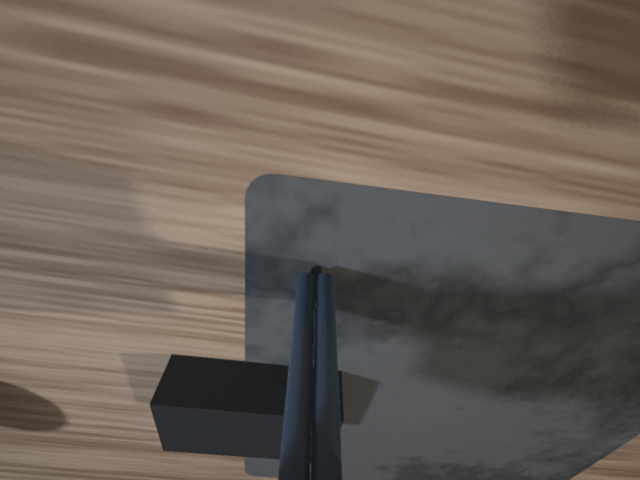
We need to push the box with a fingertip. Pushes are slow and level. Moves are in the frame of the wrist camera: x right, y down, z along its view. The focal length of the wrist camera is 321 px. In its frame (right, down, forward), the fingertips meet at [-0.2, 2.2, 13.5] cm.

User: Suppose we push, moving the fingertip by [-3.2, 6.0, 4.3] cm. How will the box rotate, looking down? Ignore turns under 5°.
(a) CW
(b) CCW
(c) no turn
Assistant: c

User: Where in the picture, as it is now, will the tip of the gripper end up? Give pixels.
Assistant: [258, 388]

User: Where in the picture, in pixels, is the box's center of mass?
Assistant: [252, 410]

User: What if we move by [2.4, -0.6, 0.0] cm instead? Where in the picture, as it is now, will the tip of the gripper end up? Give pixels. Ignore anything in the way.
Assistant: [372, 278]

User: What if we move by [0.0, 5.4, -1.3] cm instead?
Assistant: [314, 439]

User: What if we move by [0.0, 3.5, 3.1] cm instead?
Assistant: [316, 350]

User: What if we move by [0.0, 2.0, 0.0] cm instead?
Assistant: [315, 341]

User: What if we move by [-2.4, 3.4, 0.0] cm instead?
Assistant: [257, 372]

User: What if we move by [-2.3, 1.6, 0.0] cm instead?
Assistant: [259, 329]
